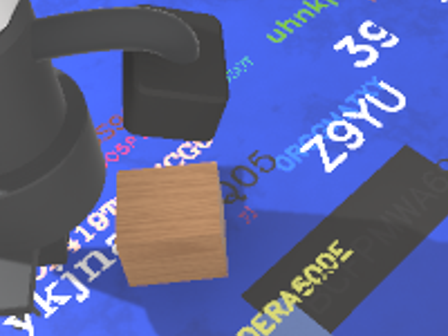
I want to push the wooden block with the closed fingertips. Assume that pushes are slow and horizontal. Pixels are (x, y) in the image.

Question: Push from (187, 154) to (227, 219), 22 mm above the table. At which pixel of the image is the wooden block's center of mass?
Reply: (173, 224)

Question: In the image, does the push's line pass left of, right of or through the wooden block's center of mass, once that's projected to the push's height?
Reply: Right of it

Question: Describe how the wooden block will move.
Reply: It slides, and turns clockwise by about 45° (seen from above).
